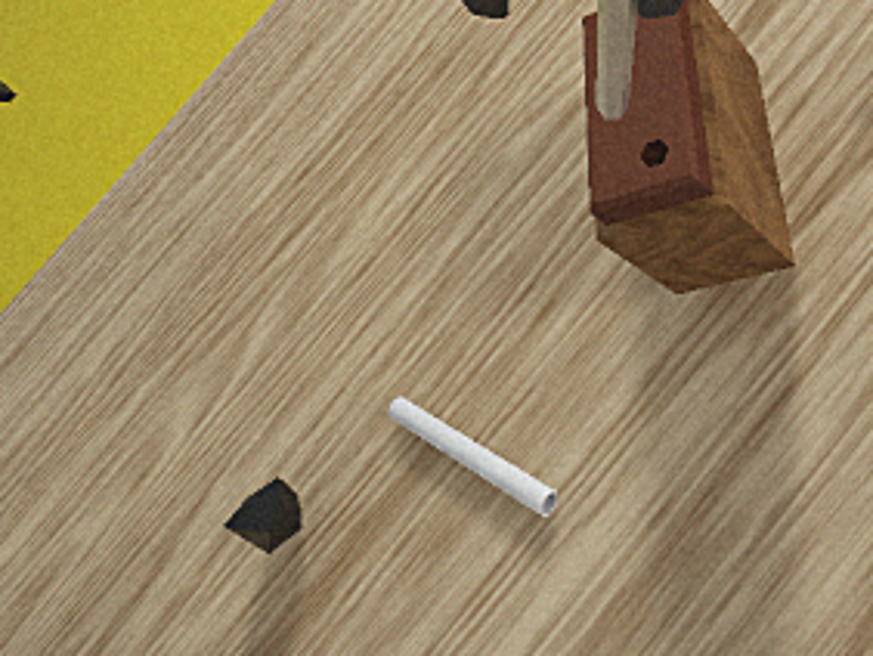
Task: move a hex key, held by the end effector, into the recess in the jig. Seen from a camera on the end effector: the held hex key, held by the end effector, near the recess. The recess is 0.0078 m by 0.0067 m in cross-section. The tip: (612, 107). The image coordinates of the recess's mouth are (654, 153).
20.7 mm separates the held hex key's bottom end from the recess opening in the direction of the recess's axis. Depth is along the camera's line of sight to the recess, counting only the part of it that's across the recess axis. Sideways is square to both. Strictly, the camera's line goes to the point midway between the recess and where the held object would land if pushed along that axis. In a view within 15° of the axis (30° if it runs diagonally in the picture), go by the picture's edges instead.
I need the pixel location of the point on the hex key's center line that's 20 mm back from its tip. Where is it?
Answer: (614, 60)
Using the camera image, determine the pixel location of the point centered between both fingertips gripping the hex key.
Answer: (573, 9)
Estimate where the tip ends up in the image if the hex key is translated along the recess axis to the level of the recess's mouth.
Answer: (655, 147)
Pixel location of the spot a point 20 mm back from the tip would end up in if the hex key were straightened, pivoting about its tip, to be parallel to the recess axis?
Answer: (563, 62)
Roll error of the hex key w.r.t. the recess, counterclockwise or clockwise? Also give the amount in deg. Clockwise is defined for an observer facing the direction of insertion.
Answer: Can't tell exactly from this view: probably between 26 degrees clockwise and 5 degrees counterclockwise. A closer look or another angle would help.
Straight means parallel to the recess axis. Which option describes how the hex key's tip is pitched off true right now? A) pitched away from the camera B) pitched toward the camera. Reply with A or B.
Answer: A
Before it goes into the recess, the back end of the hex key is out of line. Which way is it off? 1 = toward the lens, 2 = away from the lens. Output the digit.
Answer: 1
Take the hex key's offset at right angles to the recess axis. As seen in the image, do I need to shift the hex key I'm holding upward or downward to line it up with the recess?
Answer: downward
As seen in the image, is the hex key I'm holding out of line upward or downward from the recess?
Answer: upward
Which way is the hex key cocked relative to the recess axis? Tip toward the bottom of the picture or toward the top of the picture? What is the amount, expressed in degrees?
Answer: Down, 21 degrees
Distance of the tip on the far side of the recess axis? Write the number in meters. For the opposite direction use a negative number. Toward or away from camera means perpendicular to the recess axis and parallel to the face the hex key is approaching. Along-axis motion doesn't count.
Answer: 0.0009
